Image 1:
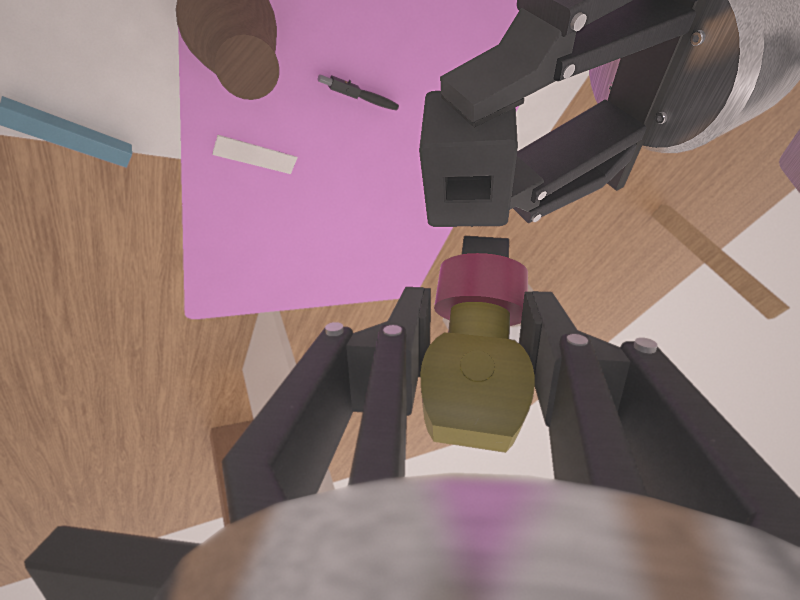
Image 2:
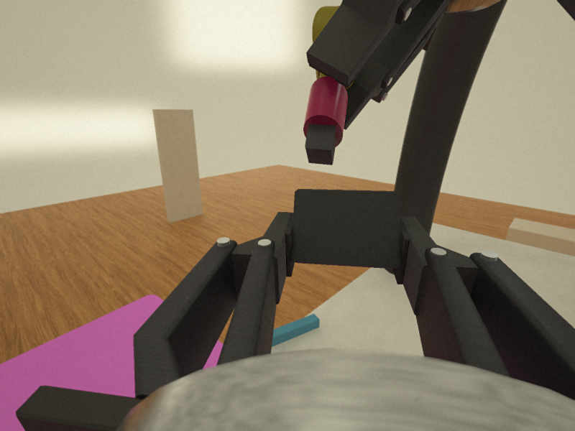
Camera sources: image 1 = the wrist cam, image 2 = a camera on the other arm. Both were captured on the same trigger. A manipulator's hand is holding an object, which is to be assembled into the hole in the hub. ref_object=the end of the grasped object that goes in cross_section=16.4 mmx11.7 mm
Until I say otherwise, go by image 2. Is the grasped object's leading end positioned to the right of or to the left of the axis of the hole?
Left

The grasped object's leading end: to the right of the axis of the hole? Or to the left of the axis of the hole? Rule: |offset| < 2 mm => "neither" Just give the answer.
Left

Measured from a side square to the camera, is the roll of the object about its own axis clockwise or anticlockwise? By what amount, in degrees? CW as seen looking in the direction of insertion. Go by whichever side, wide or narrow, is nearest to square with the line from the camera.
Clockwise, 7°

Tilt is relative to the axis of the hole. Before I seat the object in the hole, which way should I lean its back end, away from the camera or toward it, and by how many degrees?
Toward the camera, by 3 degrees.

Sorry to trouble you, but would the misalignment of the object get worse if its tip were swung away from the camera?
No

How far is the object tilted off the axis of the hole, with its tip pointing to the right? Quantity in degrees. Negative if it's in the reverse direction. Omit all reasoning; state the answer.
-6

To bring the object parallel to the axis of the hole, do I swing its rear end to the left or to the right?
Left

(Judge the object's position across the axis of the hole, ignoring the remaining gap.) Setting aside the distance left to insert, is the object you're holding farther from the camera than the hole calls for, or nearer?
Nearer

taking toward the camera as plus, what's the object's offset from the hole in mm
+6.8 mm

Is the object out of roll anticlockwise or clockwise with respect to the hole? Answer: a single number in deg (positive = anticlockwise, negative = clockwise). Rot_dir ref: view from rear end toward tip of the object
-2

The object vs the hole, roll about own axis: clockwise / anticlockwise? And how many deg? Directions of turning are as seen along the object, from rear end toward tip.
Clockwise, 2°
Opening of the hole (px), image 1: (467,190)
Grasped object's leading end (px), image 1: (485,247)
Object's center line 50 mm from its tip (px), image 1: (476,366)
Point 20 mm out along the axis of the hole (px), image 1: (466,231)
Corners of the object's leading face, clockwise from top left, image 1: (464,235), (508,238), (504,258), (463,255)
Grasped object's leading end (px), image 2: (319,157)
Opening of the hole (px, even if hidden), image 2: (345,198)
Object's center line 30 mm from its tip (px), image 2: (328,98)
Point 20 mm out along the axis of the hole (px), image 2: (346,157)
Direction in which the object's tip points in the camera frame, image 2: [-0.17, 0.96, -0.22]
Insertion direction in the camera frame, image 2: [-0.06, 0.98, -0.17]
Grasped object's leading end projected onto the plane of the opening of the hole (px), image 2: (317,194)
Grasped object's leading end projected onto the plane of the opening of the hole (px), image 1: (485,212)

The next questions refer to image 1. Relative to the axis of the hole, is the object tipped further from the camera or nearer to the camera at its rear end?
Nearer

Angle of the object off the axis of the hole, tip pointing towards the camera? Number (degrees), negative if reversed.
-6

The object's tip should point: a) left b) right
a

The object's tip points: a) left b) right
b
